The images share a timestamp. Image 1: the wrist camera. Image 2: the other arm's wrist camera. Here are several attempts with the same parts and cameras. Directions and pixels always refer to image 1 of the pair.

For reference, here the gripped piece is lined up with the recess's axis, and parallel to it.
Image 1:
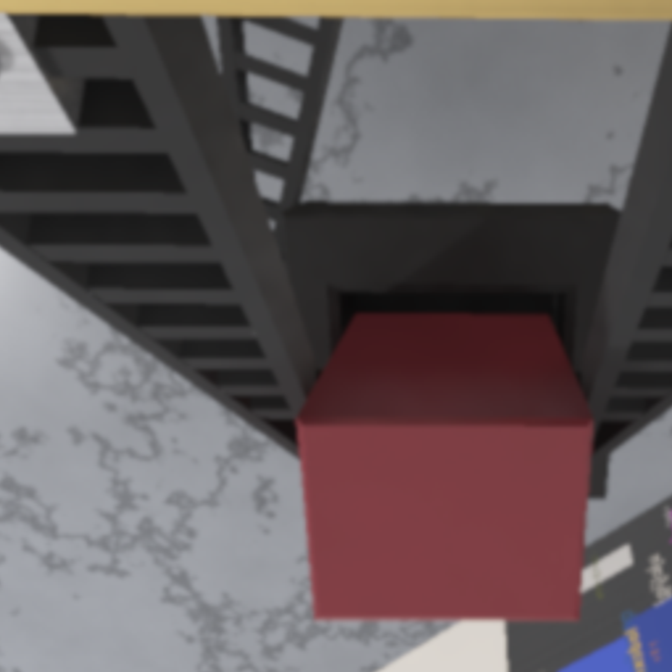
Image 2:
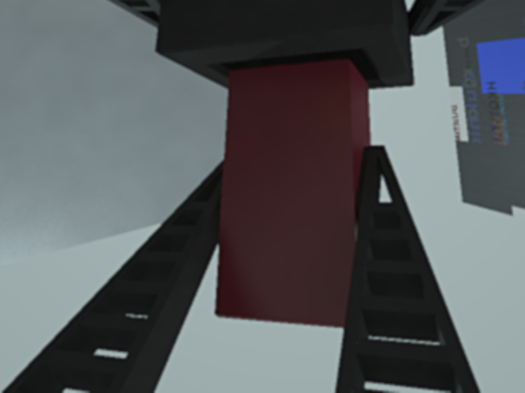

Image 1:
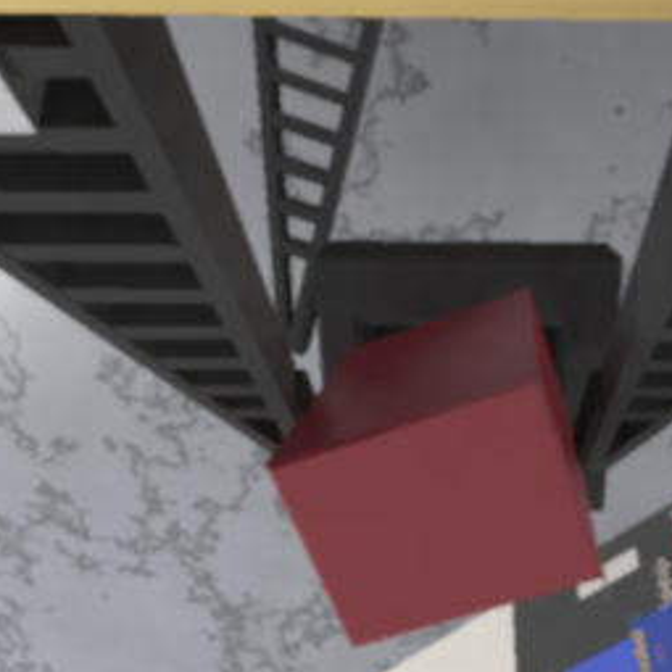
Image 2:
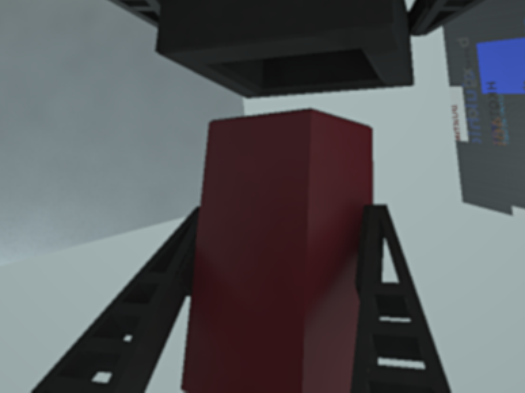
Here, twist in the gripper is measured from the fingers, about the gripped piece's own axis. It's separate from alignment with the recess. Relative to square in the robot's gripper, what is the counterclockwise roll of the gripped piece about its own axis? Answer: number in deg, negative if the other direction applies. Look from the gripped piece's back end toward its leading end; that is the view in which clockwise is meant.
+20
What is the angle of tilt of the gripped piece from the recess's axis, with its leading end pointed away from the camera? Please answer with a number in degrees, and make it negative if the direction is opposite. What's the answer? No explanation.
0
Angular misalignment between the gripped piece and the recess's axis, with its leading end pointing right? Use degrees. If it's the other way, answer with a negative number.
+2
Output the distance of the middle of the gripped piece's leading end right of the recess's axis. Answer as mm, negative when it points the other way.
-0.7
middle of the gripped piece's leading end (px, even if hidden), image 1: (462, 388)
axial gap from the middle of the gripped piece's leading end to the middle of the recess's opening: 17.4 mm

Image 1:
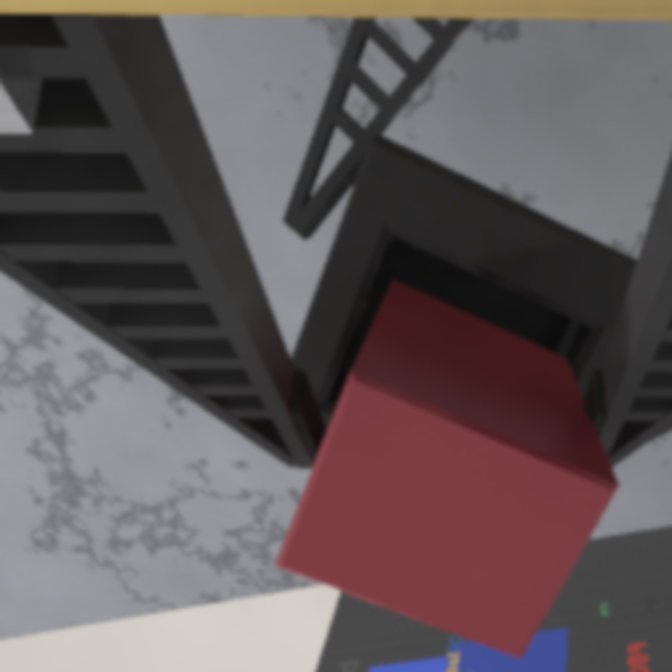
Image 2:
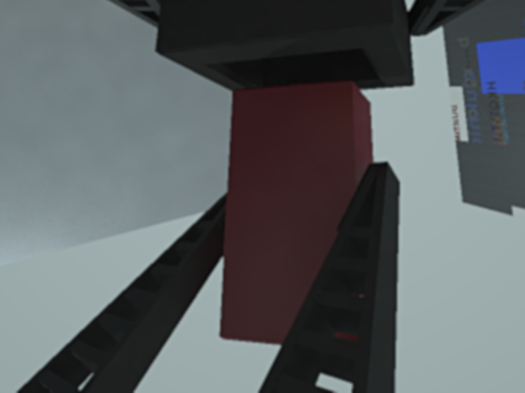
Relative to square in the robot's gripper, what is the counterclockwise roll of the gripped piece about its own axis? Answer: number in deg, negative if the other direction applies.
-24
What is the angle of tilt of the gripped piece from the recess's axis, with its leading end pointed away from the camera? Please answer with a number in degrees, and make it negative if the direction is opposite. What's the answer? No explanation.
0
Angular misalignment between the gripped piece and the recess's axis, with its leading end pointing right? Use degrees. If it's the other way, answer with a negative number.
0
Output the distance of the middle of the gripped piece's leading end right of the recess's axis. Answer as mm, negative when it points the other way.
-1.0
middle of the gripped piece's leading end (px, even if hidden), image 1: (451, 386)
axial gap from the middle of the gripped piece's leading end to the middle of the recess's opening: 5.9 mm

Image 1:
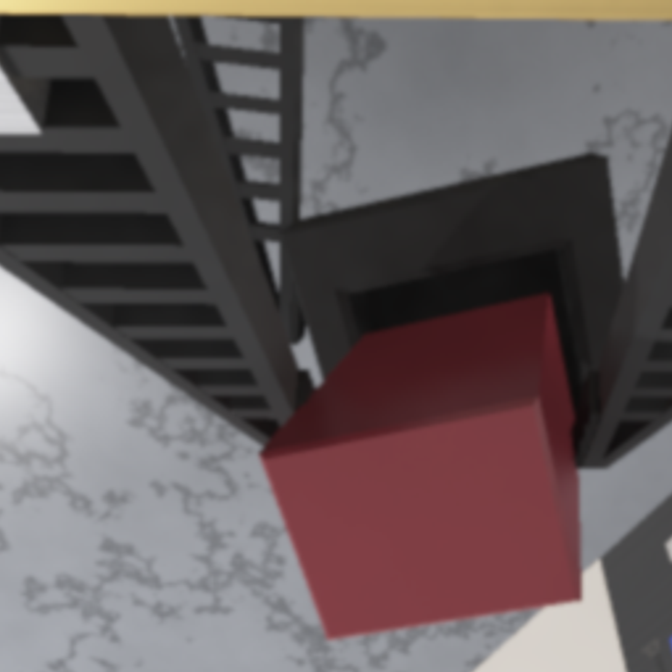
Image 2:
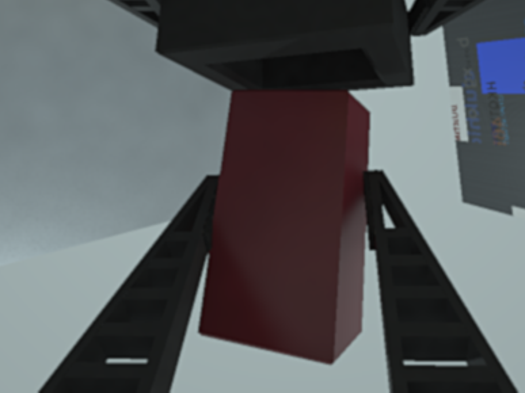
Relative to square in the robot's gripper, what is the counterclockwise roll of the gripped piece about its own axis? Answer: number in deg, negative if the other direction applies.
+14
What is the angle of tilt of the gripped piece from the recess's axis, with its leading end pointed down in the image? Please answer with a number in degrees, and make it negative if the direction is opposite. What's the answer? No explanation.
-1
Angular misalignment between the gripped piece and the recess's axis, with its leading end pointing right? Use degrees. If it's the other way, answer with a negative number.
+5
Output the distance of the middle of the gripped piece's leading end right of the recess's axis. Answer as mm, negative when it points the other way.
+0.3
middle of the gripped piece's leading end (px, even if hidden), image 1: (473, 385)
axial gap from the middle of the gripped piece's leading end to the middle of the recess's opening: 7.6 mm

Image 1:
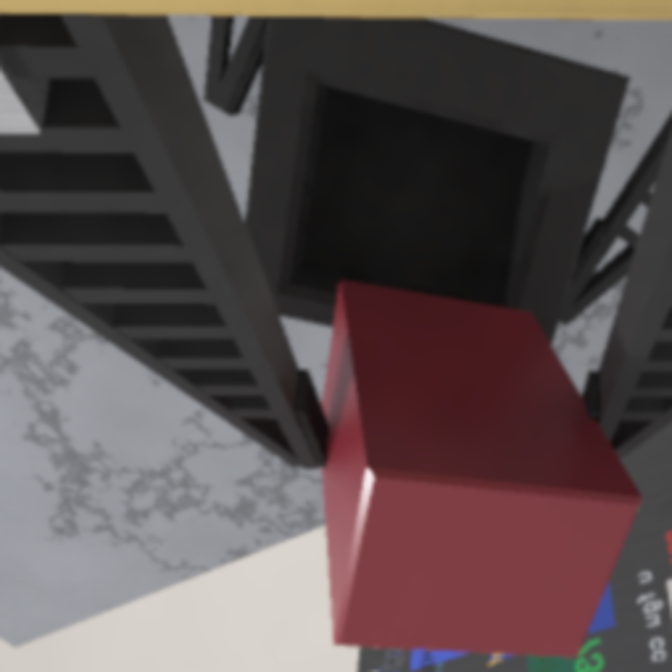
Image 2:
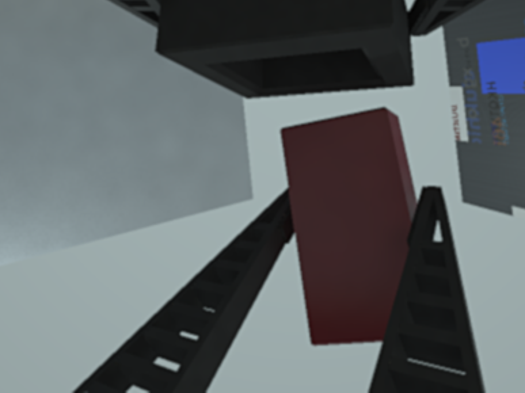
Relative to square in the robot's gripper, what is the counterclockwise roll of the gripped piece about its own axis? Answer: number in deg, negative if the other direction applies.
-13
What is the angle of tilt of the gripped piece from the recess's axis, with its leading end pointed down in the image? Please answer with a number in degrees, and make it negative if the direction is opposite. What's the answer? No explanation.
-7
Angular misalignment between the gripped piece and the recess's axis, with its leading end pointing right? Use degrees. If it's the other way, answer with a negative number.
-6
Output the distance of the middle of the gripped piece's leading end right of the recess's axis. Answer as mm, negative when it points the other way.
+0.2
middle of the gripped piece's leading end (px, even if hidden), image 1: (422, 366)
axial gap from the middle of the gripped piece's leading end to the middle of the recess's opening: 10.8 mm
